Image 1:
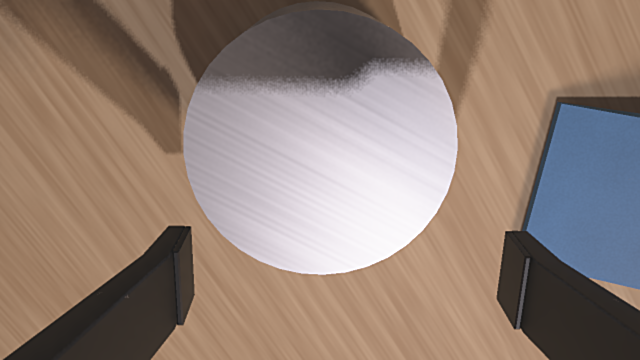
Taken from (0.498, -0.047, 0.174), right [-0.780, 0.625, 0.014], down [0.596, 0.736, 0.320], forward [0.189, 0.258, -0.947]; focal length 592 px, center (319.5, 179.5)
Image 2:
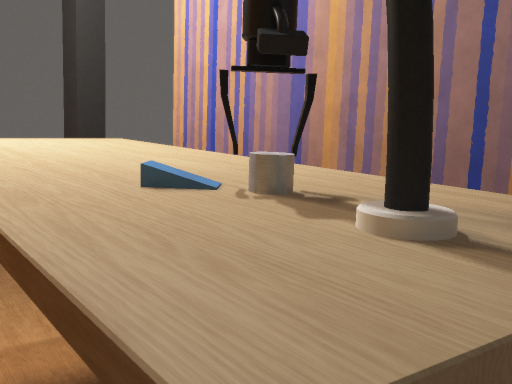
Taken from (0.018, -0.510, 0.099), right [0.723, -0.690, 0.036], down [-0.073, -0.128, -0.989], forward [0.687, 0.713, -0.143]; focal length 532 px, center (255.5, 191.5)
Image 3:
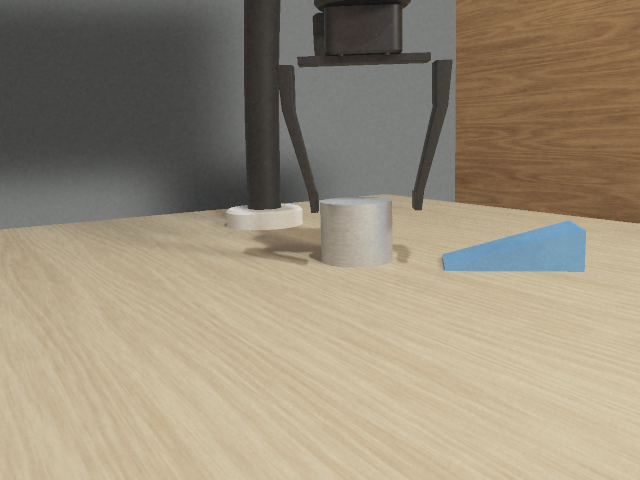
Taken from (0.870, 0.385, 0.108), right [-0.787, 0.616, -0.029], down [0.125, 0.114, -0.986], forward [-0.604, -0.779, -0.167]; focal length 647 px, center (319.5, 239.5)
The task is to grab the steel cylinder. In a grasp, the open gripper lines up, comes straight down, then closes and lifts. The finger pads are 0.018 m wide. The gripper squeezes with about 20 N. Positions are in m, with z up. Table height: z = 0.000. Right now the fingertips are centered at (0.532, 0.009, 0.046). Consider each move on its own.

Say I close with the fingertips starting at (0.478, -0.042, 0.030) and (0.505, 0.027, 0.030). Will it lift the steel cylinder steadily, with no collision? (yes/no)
no

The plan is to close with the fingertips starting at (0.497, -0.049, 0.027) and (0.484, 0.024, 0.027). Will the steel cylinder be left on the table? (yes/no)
yes

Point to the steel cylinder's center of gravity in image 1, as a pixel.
(319, 124)

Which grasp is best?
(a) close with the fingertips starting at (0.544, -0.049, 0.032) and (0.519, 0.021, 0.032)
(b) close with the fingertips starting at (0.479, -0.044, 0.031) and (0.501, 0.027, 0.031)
(a)

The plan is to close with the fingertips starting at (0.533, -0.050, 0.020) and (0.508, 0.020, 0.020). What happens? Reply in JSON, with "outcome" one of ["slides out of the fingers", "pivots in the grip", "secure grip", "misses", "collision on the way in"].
{"outcome": "secure grip"}

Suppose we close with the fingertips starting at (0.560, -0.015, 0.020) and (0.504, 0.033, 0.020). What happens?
A finger catches its edge, and pushes it aside.
